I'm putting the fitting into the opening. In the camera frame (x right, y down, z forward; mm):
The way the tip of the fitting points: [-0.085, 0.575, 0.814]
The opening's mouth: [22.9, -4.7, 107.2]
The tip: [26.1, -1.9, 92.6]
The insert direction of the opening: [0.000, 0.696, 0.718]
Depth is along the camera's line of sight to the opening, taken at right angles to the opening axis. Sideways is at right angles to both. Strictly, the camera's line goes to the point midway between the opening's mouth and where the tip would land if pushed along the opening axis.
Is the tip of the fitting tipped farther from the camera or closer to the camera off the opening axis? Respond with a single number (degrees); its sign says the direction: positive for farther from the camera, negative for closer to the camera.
7
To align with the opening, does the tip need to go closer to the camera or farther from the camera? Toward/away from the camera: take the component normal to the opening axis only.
farther
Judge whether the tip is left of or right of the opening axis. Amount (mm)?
right, 6.9 mm
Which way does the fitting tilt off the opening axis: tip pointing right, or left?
left
